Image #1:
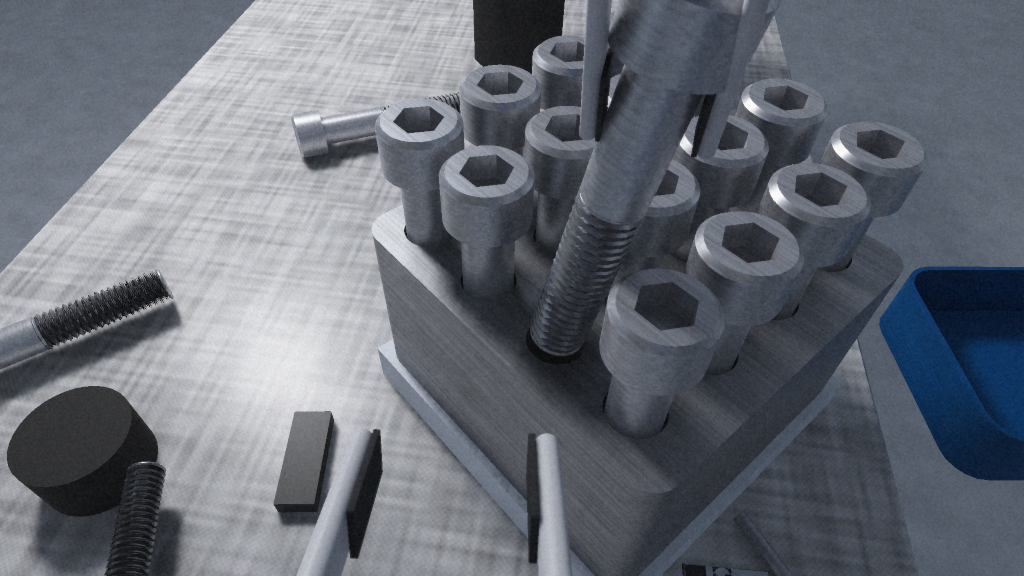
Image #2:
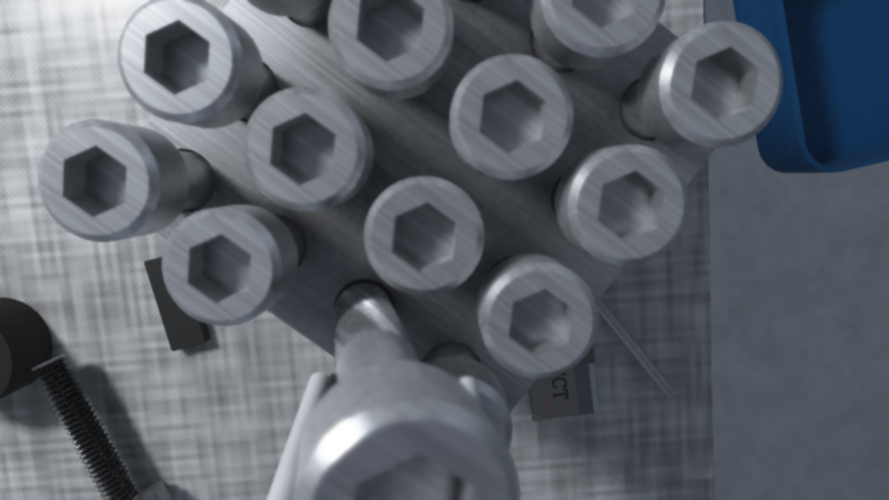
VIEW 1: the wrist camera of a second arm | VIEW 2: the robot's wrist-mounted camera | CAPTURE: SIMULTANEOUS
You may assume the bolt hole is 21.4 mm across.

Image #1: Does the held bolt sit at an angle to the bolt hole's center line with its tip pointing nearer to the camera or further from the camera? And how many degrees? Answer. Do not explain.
1° further

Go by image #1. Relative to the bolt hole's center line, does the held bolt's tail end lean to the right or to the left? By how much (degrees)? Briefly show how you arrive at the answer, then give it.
Tip at [556, 333]
50 mm back along its center line: [598, 234]
If it were straight, that would be at [568, 227]
The difference has a component of 30.9 px to the right
At about 3.47 px/mm, that's 30.9 / 3.47 = 8.9 mm
Its tail end leans asin(8.9 / 50) = 10° that way, so its tip points to the left
=> 10° right

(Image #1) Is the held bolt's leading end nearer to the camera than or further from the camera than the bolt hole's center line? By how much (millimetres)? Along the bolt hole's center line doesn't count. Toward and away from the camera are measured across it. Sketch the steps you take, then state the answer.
Image #1: tip at [556, 333], bolt hole at [556, 339]
Image #2: tip at [363, 311], bolt hole at [364, 309]
Let g be the gap along the axis, d the offset away from image #1's camera, and s the offset to the right in image #1
s ≈ 0.0 mm
In image #1 it looks 2.0 mm out along the axis: 0.61 g + 0.79 d = 2.0
In image #2 it looks 0.8 mm out along the axis: 0.25 g - 0.79 d - 0.57 s = 0.8
Solving: g = 3.3 mm, d = 0.0 mm
=> 0.0 mm
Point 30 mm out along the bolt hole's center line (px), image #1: [562, 281]
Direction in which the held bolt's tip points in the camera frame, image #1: [-0.19, 0.62, 0.76]
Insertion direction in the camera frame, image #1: [-0.01, 0.66, 0.75]
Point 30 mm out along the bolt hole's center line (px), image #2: [351, 331]
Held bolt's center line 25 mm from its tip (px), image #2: [367, 329]
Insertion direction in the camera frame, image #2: [0.00, -0.12, 0.99]
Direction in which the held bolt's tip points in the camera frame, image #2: [-0.18, -0.11, 0.98]
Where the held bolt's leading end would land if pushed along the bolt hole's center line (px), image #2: [364, 309]
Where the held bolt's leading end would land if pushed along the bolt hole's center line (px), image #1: [556, 339]
